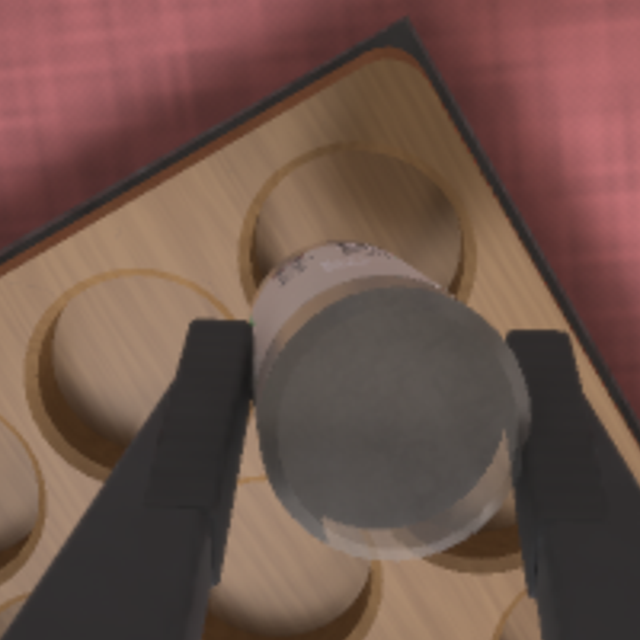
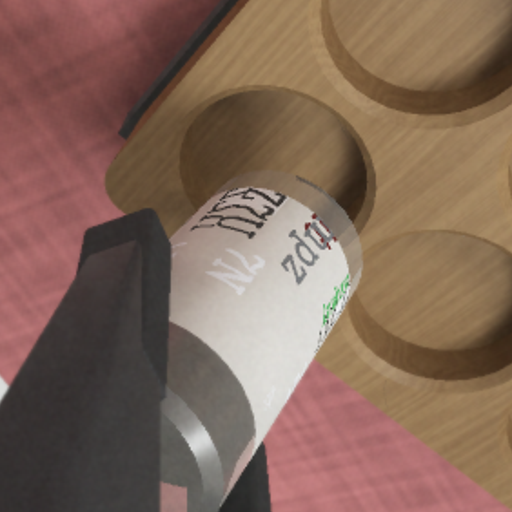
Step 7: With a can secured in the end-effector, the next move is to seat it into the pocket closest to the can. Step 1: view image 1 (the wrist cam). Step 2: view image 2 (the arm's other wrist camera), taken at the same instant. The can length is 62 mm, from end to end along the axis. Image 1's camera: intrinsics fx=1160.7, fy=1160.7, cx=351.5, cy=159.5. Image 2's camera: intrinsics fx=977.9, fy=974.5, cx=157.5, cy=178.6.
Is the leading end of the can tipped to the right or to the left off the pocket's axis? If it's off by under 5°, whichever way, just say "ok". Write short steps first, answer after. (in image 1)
Leading end at (339, 332)
50 mm back along its center line: (383, 402)
If it were straight, that would be at (328, 467)
The difference has a component of 49.9 px to the right
At about 8.3 px/mm, that's 49.9 / 8.3 = 6.0 mm
Its rear end leans asin(6.0 / 50) = 7° that way, so its leading end points to the left
So: Left
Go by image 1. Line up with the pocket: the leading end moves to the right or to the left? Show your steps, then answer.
Leading end at (339, 332), pocket at (357, 259)
Gap along the axis ≈ 20.8 mm
Pushed straight in, it lands at (343, 294)
Its miss has a component of 11.8 px to the left
Scale that way ≈ 5.55 px/mm
Offset = 11.8 / 5.55 = 2.1 mm
So: Right
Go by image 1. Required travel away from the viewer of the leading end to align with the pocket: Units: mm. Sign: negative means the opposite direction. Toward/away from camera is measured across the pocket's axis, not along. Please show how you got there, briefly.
Image 1: leading end at (339, 332), pocket at (357, 259)
Image 2: leading end at (284, 241), pocket at (268, 180)
Let g be the gap along the axis, d the offset away from image 1's camera, and s the offset to the right in image 1
s ≈ -2.1 mm
In image 1 it looks 12.0 mm out along the axis: 0.26 g + 0.96 d + 0.02 s = 12.0
In image 2 it looks 9.4 mm out along the axis: 0.54 g - 0.49 d - 0.69 s = 9.4
Solving: g = 21.0 mm, d = 6.9 mm
So: -6.9
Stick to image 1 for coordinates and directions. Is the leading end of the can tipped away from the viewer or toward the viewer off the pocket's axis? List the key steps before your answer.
Leading end at (339, 332)
50 mm back along its center line: (383, 402)
If it were straight, that would be at (328, 467)
The difference has a component of 64.9 px toward the viewer
At about 7.8 px/mm, that's 64.9 / 7.8 = 8.3 mm
Its rear end leans asin(8.3 / 50) = 10° that way, so its leading end points away from the viewer
So: Away
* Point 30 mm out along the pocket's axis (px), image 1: (354, 310)
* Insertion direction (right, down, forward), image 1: [0.02, -0.18, 0.98]
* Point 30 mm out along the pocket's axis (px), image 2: (236, 265)
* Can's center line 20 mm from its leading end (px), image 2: (240, 296)
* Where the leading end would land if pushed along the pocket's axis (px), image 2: (303, 184)
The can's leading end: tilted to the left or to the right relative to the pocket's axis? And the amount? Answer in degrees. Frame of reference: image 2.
Right, 12°
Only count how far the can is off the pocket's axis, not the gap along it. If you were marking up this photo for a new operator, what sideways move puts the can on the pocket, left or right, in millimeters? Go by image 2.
Left, 6.8 mm
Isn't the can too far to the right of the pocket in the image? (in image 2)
Yes
